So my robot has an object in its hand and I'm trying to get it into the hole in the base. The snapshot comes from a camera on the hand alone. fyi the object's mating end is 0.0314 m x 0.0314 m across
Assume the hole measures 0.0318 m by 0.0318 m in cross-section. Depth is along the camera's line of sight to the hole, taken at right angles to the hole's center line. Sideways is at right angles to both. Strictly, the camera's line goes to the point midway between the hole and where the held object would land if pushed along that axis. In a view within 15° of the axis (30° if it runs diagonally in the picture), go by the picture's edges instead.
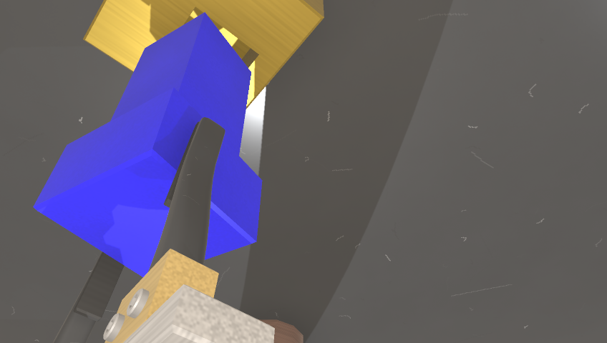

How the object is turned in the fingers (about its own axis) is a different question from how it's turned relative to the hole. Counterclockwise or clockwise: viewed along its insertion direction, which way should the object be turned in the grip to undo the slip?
It should be turned counterclockwise in the grip.
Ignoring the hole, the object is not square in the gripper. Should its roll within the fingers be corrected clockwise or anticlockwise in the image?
Anticlockwise
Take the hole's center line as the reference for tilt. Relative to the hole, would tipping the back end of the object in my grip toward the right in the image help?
No
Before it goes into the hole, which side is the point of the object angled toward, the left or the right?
It's angled toward the left.
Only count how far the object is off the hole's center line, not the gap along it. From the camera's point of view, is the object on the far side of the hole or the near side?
The near side
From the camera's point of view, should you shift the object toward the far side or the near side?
The far side
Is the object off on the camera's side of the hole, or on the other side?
the camera's side
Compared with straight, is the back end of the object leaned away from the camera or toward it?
Away from the camera
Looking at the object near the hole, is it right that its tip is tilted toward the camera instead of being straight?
Yes
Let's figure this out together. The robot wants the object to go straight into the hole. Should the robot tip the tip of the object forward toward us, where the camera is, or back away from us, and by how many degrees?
Back away from us, 8 degrees.
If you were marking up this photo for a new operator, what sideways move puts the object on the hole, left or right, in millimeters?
Right, 3.0 mm
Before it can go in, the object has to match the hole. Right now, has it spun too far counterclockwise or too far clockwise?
clockwise
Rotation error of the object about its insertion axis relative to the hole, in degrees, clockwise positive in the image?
+21
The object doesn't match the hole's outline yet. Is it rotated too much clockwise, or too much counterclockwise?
It's rotated too much clockwise.
